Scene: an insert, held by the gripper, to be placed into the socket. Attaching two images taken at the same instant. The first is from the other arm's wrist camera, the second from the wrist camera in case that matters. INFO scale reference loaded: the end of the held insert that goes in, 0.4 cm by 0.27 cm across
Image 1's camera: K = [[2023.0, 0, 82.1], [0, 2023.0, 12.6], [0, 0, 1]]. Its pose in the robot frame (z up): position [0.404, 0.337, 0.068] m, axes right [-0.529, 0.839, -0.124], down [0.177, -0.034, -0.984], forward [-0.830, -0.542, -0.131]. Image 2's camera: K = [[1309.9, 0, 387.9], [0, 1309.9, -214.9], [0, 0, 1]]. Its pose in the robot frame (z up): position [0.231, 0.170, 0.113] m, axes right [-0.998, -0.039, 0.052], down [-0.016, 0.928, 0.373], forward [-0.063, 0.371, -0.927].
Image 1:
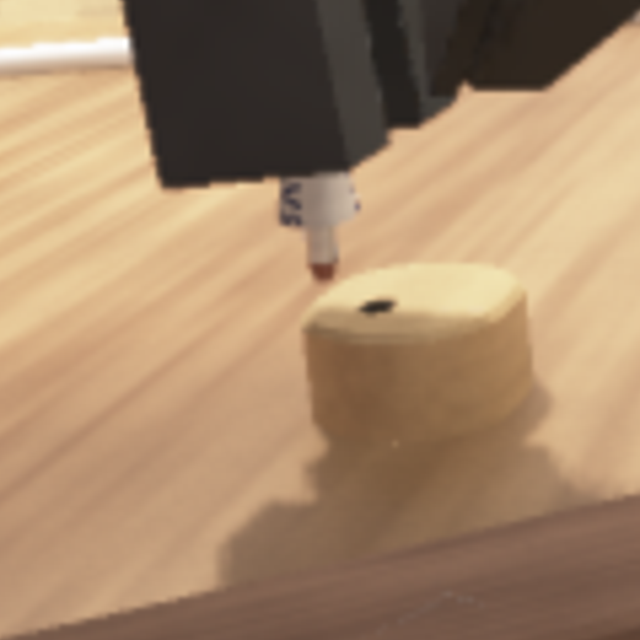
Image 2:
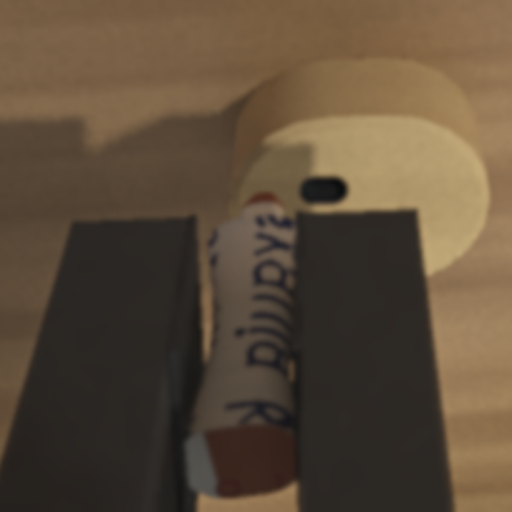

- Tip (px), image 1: [324, 279]
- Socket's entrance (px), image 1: [377, 305]
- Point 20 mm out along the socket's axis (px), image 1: [356, 106]
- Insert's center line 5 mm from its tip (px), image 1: [320, 229]
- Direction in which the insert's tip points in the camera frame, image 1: [0.11, 0.98, 0.16]
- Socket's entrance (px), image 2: [324, 190]
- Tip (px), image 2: [263, 198]
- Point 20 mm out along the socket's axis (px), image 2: [325, 351]
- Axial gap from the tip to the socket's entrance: 4.2 mm
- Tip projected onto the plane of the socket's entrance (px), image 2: [265, 168]
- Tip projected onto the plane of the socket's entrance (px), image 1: [329, 322]
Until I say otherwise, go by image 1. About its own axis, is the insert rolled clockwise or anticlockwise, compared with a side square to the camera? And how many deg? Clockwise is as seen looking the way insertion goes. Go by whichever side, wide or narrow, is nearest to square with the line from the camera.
Unclear from this view: probably between 57.0° clockwise and 3.0° anticlockwise. A closer look or another angle would help.
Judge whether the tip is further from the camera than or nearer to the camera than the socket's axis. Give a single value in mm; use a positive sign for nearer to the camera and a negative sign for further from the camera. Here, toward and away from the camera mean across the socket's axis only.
3.9
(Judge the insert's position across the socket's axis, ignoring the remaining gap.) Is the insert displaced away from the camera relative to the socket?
No
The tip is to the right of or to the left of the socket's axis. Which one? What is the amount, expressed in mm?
Left, 4.8 mm
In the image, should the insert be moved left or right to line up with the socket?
Right
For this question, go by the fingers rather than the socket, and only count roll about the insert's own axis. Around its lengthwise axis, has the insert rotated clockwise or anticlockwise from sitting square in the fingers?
Anticlockwise
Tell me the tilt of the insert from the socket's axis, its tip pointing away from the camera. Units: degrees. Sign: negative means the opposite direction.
1.8
